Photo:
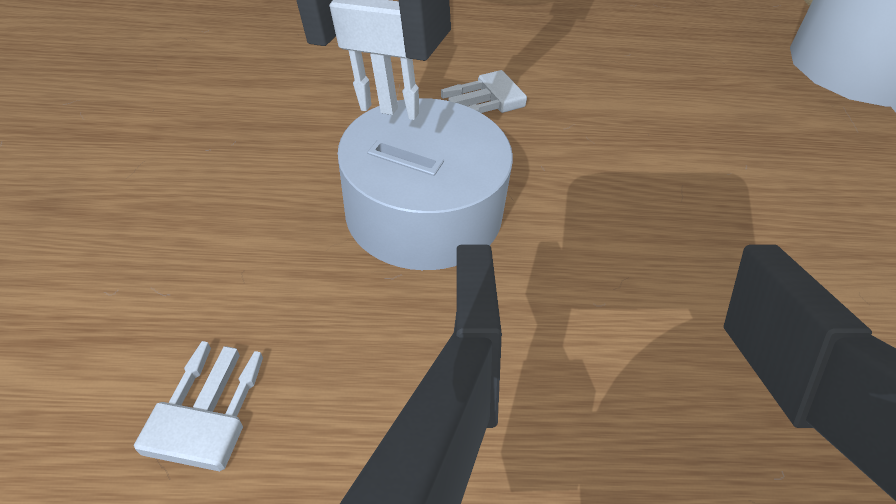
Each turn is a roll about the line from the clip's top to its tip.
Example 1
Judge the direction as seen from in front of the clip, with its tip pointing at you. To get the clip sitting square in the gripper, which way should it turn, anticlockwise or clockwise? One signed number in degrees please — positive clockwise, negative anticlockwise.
0
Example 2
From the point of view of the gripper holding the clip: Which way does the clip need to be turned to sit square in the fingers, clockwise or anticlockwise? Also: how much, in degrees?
0°
